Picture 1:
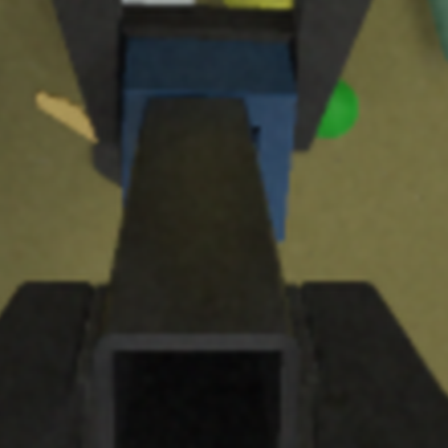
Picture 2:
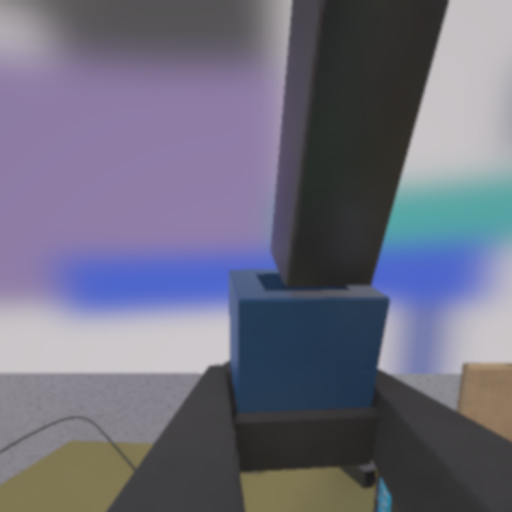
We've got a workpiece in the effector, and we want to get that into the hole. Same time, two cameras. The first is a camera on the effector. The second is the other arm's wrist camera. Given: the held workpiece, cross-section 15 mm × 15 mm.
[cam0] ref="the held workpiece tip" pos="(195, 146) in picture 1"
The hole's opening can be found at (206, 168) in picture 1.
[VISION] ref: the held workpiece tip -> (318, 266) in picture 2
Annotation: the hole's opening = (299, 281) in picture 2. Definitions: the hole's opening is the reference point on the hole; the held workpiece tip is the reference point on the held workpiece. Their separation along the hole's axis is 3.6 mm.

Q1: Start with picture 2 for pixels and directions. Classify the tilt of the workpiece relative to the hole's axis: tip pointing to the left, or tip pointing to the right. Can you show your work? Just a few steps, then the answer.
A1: Tip at (318, 266)
30 mm back along its center line: (359, 30)
If it were straight, that would be at (339, 38)
The difference has a component of 17.4 px to the right
At about 7.76 px/mm, that's 17.4 / 7.76 = 2.2 mm
Its back end leans asin(2.2 / 30) = 4° that way, so its tip points to the left
=> left

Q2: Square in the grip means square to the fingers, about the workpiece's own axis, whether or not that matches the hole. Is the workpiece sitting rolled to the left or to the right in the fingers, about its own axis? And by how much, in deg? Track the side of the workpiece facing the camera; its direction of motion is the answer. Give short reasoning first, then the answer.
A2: Across its tip, its midline runs from (276, 266) to (359, 266)
Square in the fingers, that would run from (276, 266) to (359, 266)
So it's rolled about 0°
=> 0 deg

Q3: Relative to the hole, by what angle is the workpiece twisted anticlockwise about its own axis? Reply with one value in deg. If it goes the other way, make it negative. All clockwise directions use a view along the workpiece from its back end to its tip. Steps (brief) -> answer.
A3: Across its tip, its midline runs from (276, 266) to (359, 266)
Matched to the hole, that would run from (276, 266) to (359, 267)
So it's rolled about 2° anticlockwise
=> 2

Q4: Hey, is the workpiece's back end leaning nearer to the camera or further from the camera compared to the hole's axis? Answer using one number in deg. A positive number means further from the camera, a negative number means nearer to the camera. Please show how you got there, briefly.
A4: If it were straight, the workpiece would be seen about 80° from end-on
It's seen about 67° from end-on
Its back end leans 80 - 67 = 13° nearer to the camera, so its tip points further from the camera
=> -13

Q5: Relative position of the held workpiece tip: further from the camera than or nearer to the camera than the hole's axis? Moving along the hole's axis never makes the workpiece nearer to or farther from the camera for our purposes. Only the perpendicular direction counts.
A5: nearer

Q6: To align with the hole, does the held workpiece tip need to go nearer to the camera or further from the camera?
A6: further
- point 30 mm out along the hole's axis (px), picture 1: (210, 274)
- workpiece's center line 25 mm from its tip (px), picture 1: (195, 189)
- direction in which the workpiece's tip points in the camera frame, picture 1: [0.00, -0.38, 0.93]
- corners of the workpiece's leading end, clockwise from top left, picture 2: (269, 249), (346, 249), (374, 285), (285, 287)
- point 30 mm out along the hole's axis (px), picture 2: (313, 79)
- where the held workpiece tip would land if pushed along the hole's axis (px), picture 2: (316, 287)
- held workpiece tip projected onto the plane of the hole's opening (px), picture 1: (195, 135)

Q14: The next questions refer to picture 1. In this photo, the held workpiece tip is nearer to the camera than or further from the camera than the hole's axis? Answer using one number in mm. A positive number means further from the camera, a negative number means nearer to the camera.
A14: -5.7
